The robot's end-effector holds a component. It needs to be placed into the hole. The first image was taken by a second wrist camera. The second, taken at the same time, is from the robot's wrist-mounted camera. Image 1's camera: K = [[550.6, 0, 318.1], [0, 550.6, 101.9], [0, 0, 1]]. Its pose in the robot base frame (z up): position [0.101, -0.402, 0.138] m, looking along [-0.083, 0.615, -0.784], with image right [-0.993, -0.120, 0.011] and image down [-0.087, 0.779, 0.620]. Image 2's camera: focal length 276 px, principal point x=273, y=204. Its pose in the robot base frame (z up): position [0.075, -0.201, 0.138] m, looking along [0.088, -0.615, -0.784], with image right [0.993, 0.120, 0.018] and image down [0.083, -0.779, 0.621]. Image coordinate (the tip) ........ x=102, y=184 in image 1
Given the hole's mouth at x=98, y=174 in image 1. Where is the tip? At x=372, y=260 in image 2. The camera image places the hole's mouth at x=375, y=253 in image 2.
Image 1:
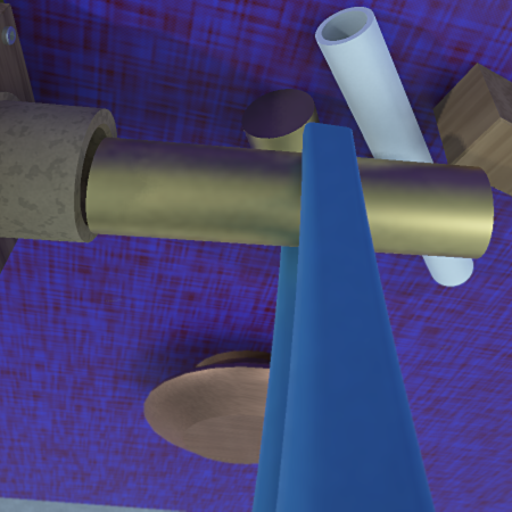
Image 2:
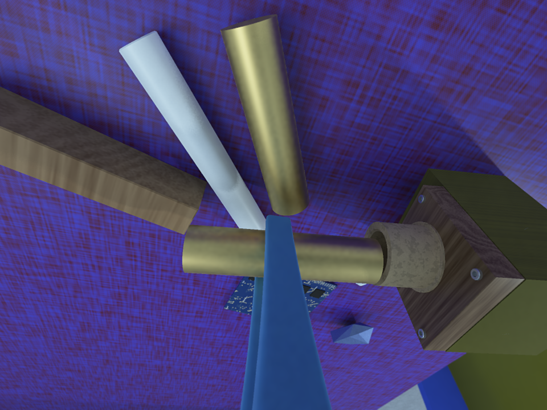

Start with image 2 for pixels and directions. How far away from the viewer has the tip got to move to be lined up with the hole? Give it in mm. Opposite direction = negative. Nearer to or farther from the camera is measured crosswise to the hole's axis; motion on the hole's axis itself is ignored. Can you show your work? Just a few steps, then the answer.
Image 2: tip at x=372, y=260, hole at x=375, y=253
Image 1: tip at x=102, y=184, hole at x=98, y=174
Let g be the gap along the axis, d the offset away from image 2's camera, and s the offset downward in image 2
s ≈ 4.0 mm
In image 2 it looks 1.3 mm out along the axis: 0.9 g + 0.43 d - 0.01 s = 1.3
In image 1 it looks 2.3 mm across the axis (down is positive): -1.0 d + 0.08 s = 2.3
Solving: g = 2.4 mm, d = -2.0 mm
Answer: 2.0
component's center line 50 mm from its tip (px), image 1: x=314, y=200
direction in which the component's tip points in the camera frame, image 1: [-0.99, -0.09, -0.08]
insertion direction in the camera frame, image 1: [-0.99, -0.09, -0.08]
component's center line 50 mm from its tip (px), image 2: x=273, y=254
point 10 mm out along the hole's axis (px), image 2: x=356, y=251
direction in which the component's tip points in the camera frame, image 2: [0.99, 0.08, 0.09]
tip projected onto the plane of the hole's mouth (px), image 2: x=376, y=261
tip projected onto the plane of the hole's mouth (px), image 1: x=92, y=183
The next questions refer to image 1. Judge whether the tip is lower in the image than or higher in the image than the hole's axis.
lower
